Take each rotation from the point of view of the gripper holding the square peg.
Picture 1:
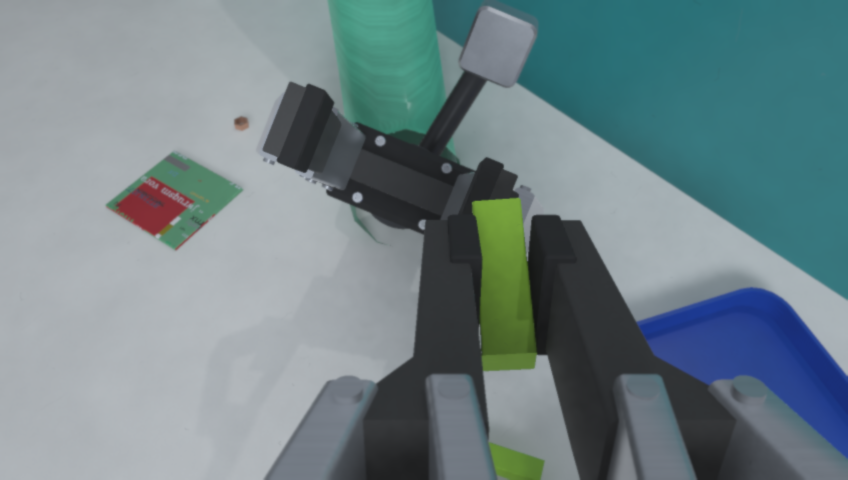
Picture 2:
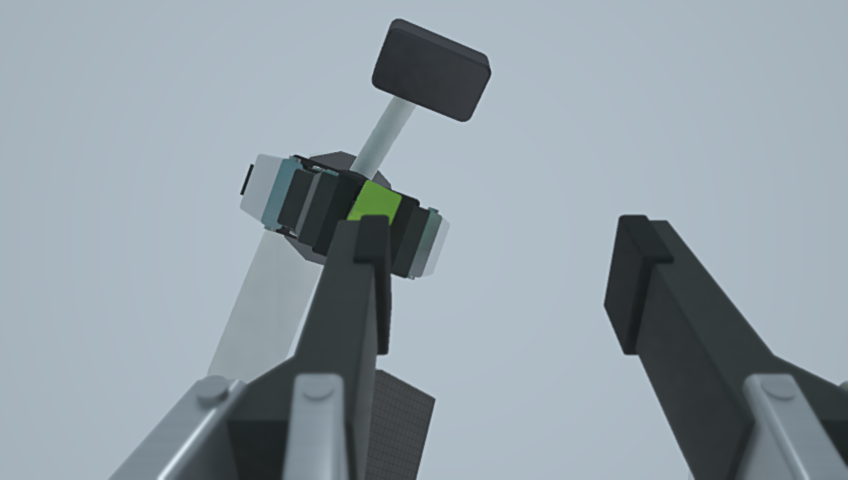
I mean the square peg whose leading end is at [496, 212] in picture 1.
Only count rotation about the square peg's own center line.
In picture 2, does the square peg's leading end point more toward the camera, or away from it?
Toward
